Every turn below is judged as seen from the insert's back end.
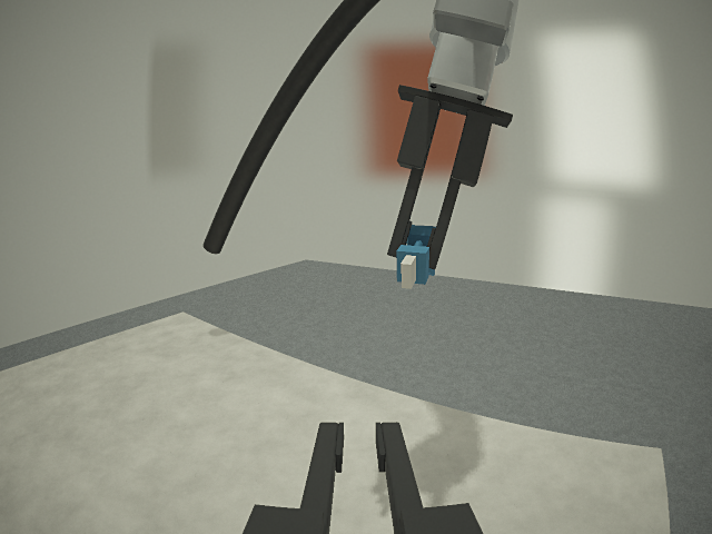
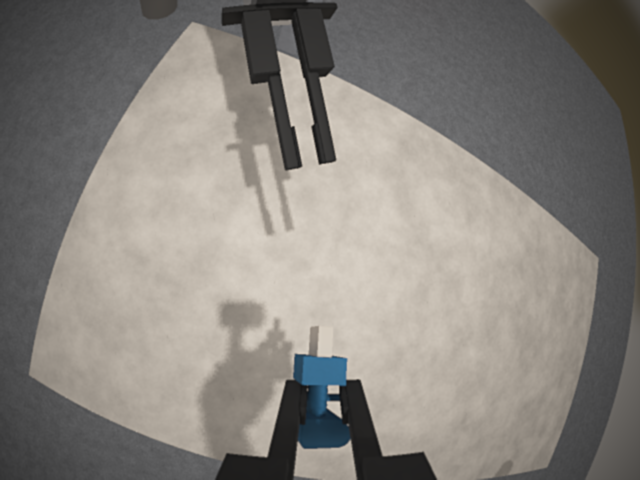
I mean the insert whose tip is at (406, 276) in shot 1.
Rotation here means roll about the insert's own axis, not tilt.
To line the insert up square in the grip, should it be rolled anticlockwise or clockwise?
anticlockwise
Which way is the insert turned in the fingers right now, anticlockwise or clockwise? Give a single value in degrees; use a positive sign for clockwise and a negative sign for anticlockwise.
+15
